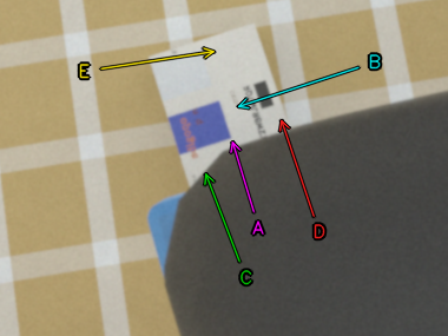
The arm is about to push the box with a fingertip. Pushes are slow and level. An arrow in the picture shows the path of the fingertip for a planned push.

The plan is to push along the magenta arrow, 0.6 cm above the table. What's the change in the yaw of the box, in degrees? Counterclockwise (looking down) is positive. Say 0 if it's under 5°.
0
